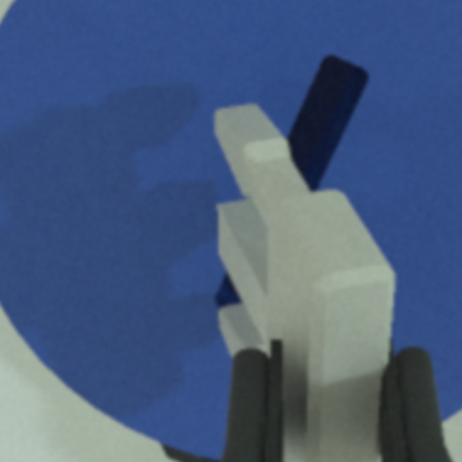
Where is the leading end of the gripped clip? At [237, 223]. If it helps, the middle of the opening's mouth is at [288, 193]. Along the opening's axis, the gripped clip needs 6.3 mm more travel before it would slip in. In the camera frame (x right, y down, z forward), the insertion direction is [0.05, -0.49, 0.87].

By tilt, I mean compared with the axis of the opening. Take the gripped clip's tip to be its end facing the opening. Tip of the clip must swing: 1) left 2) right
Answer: 2
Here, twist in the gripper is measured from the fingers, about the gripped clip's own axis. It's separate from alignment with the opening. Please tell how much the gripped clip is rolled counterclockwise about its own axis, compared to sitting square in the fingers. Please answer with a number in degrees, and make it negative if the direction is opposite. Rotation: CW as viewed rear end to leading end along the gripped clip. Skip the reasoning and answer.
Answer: -2
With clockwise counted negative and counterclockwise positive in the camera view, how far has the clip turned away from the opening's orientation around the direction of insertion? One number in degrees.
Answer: +24°
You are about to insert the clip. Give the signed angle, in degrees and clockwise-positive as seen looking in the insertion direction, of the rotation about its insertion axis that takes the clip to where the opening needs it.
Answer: +24°
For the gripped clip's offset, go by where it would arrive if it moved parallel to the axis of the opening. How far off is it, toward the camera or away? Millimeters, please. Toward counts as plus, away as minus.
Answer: -2.3 mm
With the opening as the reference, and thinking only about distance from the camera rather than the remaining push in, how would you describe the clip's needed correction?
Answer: Closer to the camera
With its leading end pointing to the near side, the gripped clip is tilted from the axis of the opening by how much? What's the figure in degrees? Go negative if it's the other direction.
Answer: 8
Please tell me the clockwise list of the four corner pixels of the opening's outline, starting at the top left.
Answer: [326, 51], [372, 72], [254, 322], [211, 304]
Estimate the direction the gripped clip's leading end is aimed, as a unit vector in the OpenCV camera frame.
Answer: [-0.33, -0.64, 0.69]
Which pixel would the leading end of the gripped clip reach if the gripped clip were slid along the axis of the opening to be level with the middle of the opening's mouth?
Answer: [243, 202]
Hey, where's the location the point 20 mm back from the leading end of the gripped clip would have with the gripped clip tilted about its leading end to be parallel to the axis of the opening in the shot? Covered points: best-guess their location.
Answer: [218, 299]
